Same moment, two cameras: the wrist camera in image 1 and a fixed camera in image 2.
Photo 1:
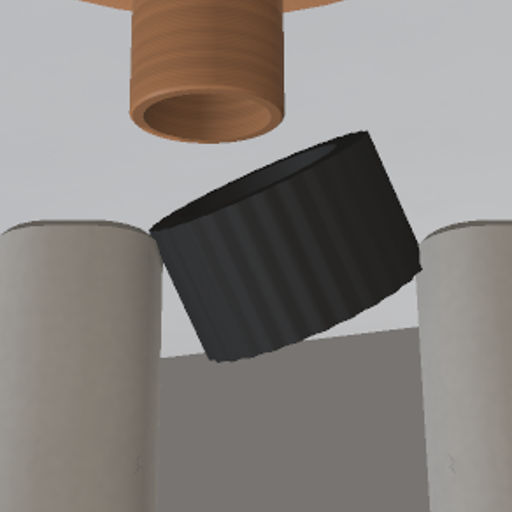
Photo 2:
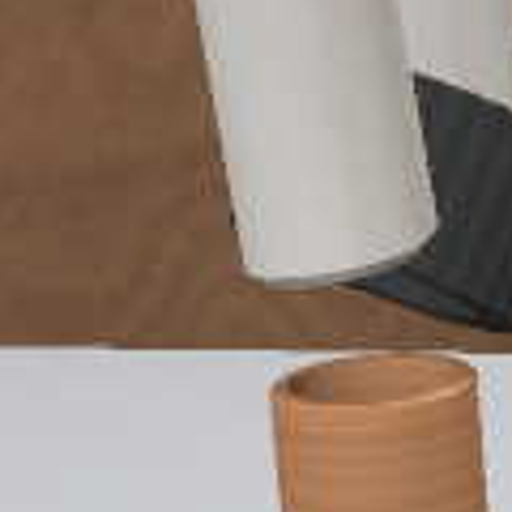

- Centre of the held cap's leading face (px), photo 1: (257, 180)
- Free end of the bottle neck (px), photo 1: (207, 117)
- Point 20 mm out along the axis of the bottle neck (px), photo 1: (205, 362)
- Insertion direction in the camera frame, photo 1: [0.00, -0.95, 0.33]
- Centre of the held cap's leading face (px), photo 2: (373, 276)
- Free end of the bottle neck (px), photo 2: (372, 378)
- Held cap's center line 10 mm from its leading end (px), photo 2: (435, 126)
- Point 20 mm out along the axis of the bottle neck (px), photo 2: (344, 58)
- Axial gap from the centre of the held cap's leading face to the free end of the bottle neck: 5.5 mm
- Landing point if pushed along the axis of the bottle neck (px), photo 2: (380, 361)
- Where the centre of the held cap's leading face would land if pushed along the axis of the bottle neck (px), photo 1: (257, 116)

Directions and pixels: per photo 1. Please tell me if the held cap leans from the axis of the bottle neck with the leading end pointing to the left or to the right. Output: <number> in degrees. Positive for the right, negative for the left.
-24

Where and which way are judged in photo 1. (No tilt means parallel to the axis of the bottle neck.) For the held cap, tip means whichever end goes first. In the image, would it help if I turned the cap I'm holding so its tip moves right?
Yes

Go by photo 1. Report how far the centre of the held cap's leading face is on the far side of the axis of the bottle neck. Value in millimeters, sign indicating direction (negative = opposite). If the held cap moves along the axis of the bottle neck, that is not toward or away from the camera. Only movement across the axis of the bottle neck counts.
-0.3

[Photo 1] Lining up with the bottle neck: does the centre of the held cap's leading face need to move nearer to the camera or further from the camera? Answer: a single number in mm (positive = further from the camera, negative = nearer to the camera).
+0.3

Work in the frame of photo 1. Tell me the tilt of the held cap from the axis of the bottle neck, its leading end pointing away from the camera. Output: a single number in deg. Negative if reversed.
-24

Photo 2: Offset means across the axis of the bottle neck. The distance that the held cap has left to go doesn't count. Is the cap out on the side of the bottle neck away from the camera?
Yes

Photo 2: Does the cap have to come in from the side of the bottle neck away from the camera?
Yes
